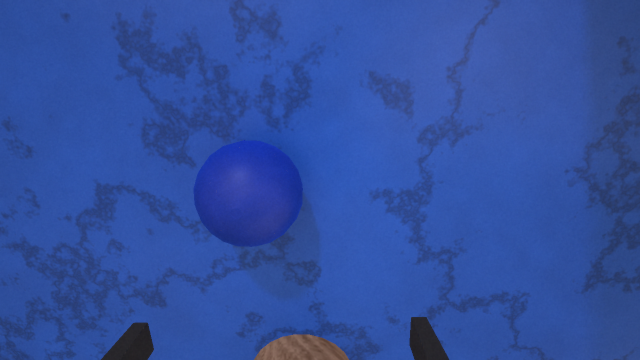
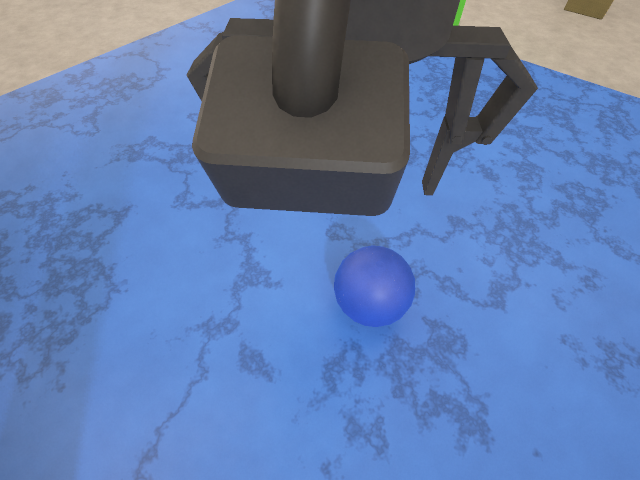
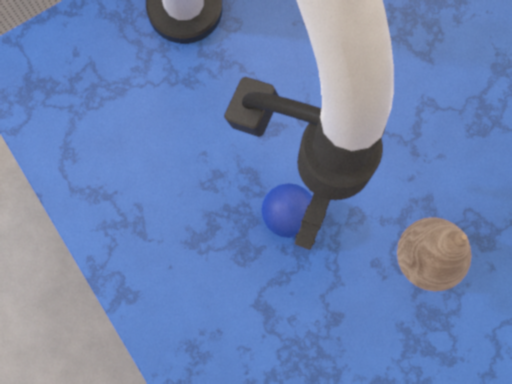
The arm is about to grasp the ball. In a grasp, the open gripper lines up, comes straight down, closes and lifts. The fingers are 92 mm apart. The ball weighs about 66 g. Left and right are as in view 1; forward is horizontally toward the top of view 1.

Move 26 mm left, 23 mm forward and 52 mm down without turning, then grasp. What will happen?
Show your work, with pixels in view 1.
Open fingertips: (148, 217) and (332, 212)
Their height above the table: 53 mm
Way in: clear.
The fingers overlap it by 6 mm from their tips.
They meet a corner or a slope.
That's too steep for friction to hold.
Answer: It slips out of the fingers as they lift.

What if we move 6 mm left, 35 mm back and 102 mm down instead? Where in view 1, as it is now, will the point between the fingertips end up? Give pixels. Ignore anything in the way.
(292, 263)

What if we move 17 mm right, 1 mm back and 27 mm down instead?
(326, 288)

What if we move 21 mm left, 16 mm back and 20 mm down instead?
(239, 329)
